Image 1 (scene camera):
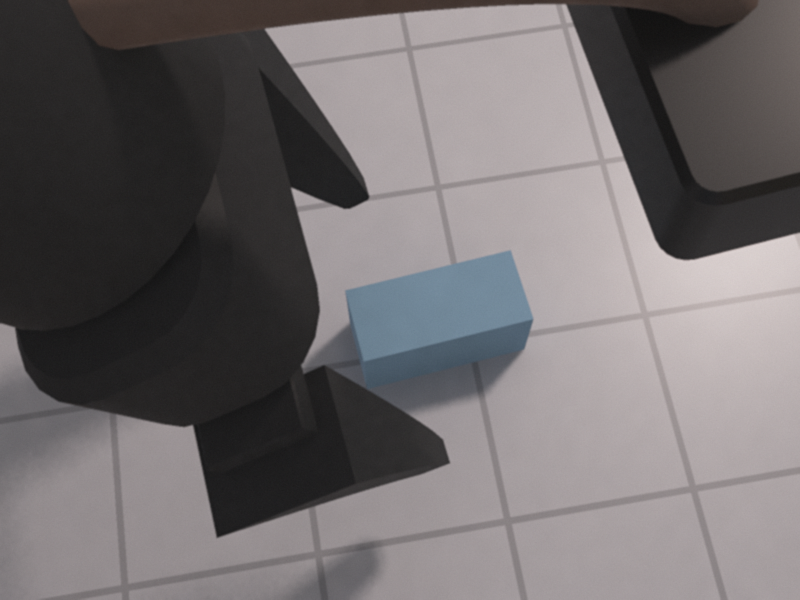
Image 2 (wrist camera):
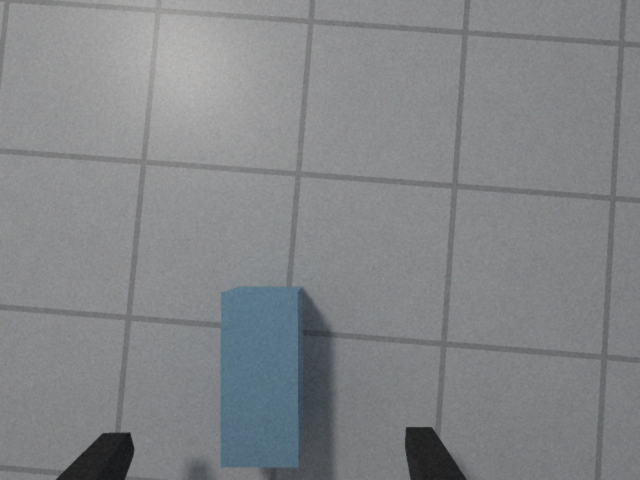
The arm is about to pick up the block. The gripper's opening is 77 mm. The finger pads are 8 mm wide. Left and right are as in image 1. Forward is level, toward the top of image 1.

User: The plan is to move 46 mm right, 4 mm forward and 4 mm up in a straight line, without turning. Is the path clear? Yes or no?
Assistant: Yes
